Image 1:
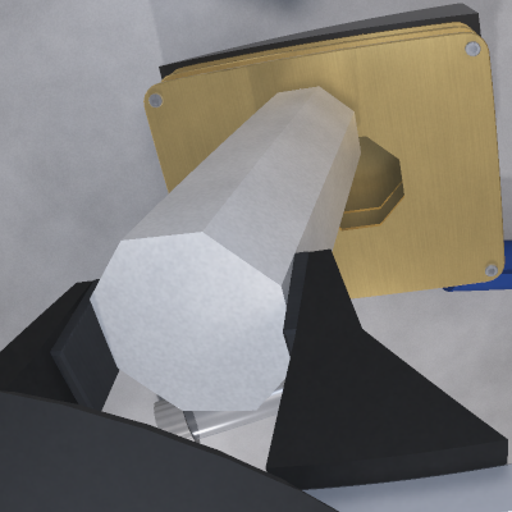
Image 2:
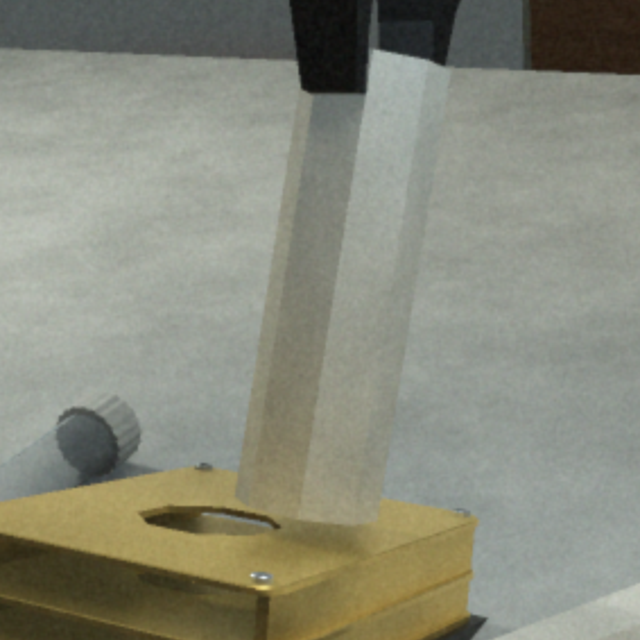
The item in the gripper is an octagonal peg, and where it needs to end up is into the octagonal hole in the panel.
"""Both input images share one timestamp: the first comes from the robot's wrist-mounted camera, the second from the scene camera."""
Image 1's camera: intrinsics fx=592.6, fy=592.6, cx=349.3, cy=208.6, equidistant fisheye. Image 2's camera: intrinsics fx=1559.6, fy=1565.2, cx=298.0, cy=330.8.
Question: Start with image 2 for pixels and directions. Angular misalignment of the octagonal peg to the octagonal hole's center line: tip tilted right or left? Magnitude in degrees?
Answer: 4.3° left

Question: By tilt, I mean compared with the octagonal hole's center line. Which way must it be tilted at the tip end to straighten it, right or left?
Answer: right

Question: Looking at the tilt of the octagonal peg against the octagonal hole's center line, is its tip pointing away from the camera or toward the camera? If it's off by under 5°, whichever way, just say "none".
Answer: none

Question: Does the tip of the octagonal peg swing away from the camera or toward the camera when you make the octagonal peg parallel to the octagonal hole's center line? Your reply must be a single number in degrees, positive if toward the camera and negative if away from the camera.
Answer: -1.1
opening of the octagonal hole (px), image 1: [353, 185]
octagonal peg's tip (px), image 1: [307, 138]
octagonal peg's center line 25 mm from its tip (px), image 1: [292, 162]
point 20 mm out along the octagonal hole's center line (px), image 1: [351, 209]
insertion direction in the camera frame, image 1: [0.04, -0.42, 0.91]
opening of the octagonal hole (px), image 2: [209, 519]
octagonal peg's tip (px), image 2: [305, 508]
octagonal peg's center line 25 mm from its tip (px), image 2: [321, 409]
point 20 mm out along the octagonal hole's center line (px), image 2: [215, 440]
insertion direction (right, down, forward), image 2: [-0.08, 0.99, 0.07]
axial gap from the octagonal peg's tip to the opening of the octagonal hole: 5 mm
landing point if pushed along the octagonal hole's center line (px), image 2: [303, 527]
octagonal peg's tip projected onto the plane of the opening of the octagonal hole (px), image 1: [309, 134]

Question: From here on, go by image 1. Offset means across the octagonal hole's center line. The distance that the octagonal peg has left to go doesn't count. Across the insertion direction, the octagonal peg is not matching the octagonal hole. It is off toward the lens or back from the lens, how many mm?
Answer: Toward the lens, 15 mm.

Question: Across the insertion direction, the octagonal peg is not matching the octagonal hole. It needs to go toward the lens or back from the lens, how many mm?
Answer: Back from the lens, 15 mm.
